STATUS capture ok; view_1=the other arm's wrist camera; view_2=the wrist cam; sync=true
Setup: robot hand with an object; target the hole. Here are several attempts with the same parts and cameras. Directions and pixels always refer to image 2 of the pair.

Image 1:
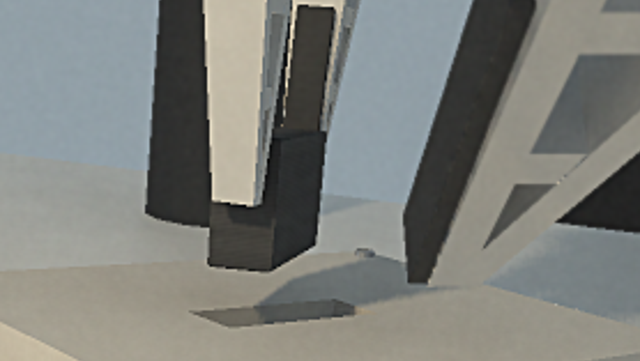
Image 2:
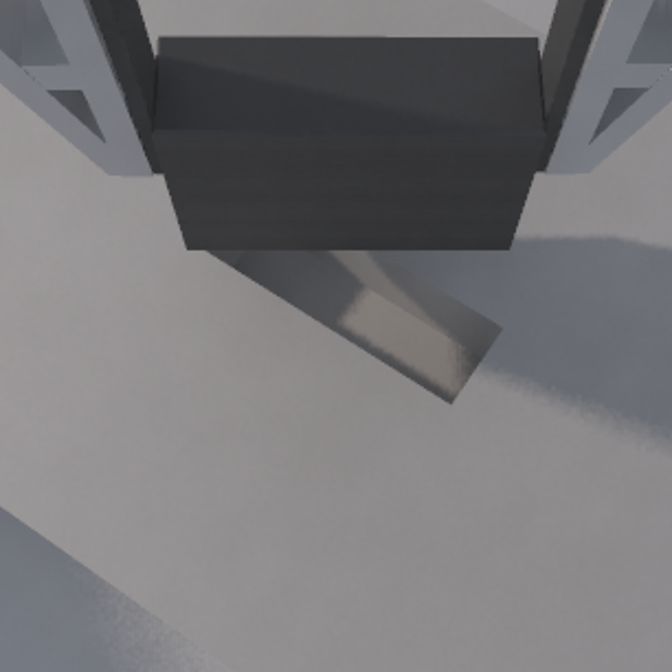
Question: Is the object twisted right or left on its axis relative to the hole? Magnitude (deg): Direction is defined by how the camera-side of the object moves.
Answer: right, 35 deg

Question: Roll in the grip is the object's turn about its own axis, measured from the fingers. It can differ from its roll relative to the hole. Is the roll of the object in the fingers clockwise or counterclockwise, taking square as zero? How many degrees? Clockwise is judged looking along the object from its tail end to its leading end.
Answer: 0 deg

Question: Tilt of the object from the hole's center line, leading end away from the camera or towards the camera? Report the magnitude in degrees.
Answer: towards, 2 deg

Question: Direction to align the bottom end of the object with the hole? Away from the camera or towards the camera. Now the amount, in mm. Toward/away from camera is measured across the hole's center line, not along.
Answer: towards, 5.5 mm

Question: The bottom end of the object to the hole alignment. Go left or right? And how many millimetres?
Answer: 0.0 mm

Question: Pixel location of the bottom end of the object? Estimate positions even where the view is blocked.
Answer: (348, 209)

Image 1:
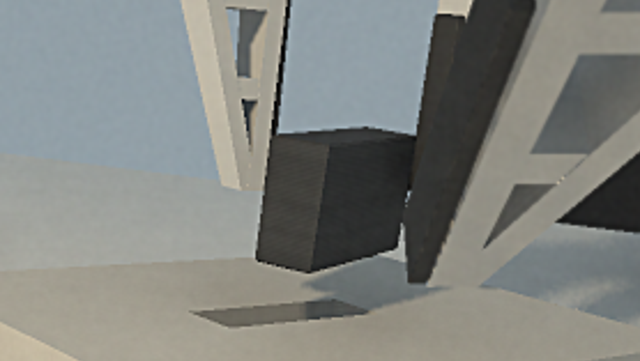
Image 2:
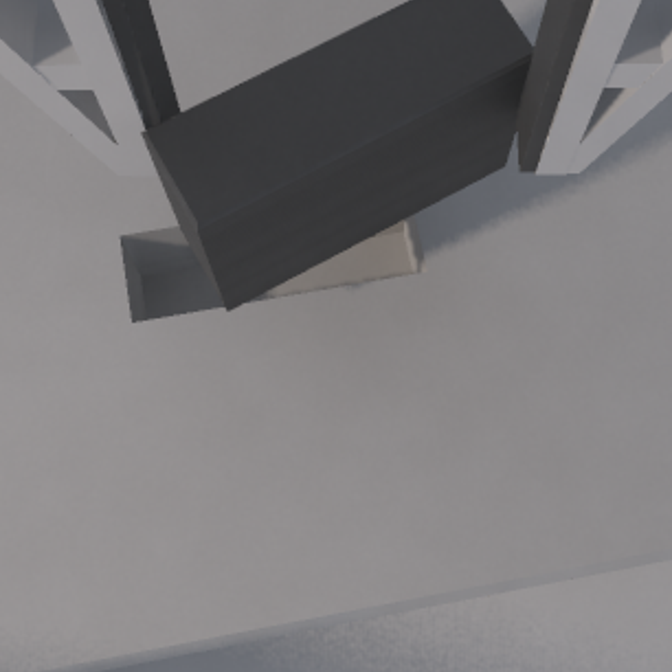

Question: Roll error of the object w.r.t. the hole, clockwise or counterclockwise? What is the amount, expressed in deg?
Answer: counterclockwise, 19 deg

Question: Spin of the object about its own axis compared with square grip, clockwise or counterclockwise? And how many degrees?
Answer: counterclockwise, 29 deg

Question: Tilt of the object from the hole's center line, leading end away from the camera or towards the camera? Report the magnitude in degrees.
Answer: away, 2 deg

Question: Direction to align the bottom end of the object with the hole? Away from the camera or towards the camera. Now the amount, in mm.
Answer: towards, 0.9 mm

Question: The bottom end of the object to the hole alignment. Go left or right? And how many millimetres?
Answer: left, 9.8 mm

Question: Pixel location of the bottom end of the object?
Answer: (345, 200)

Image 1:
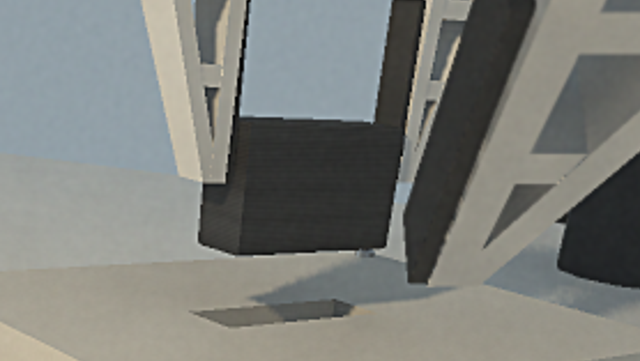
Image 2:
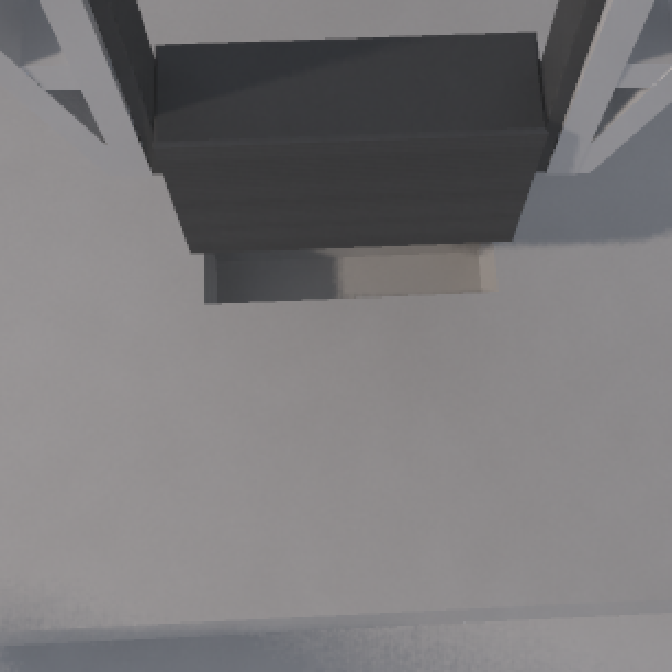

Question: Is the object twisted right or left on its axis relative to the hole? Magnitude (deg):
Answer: 0 deg

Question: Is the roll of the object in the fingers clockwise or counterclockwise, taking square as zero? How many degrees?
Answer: counterclockwise, 2 deg

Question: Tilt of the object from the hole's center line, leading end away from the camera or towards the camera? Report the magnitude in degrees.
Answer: 0 deg

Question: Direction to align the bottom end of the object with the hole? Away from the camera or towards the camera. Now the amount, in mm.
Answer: towards, 0.1 mm

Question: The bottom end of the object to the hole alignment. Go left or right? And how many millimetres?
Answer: left, 0.1 mm

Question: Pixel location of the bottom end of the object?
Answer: (349, 205)

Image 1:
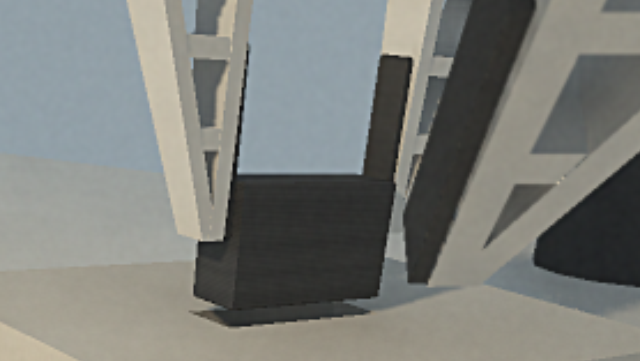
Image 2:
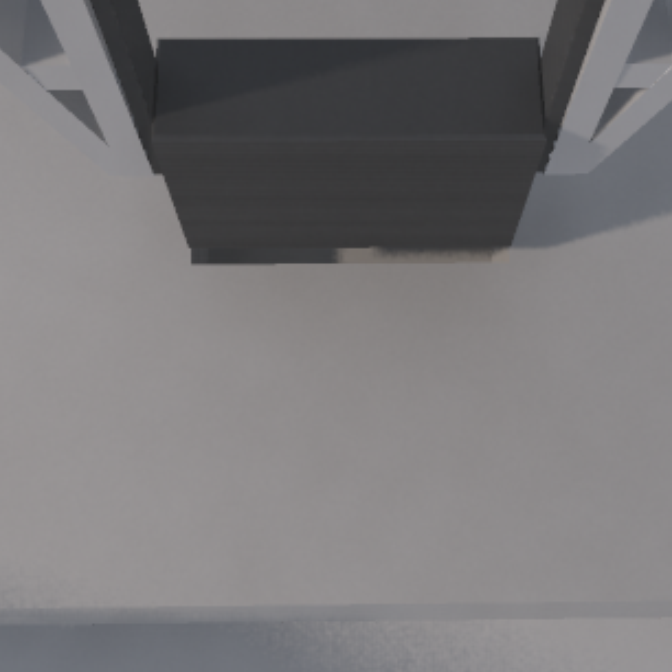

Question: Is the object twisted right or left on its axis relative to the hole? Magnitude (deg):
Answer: 0 deg

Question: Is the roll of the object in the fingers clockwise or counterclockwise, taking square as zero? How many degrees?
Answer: 0 deg

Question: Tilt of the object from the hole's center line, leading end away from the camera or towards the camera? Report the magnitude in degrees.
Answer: 0 deg

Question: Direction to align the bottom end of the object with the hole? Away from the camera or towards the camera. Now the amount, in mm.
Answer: 0.0 mm

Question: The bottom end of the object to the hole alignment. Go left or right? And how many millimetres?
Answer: 0.0 mm

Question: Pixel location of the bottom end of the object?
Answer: (349, 205)

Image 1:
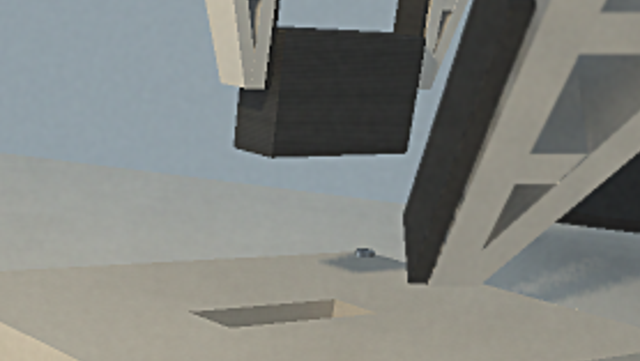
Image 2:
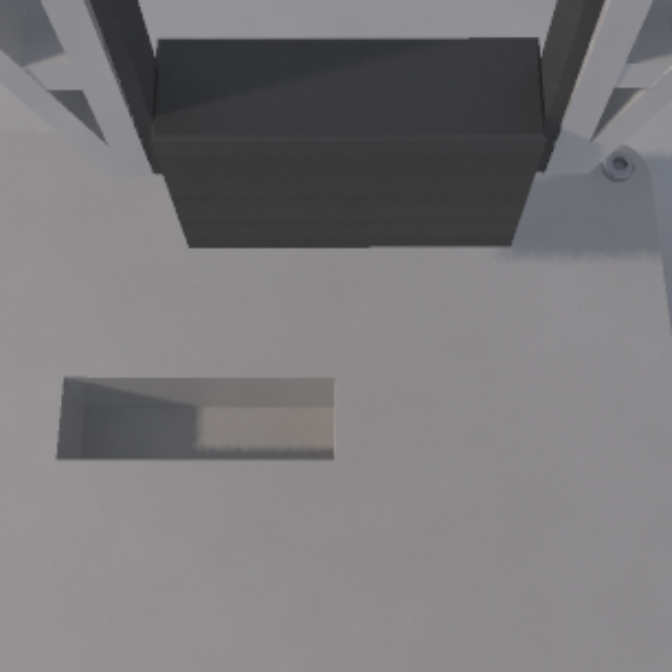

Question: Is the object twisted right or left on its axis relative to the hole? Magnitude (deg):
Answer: 0 deg

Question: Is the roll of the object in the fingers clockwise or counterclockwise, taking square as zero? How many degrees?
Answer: 0 deg

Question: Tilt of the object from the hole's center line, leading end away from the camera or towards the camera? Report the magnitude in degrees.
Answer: away, 2 deg

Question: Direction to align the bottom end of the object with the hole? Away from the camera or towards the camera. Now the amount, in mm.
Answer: towards, 14.6 mm

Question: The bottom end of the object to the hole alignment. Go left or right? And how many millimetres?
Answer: left, 23.3 mm

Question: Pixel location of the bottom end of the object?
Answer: (349, 205)
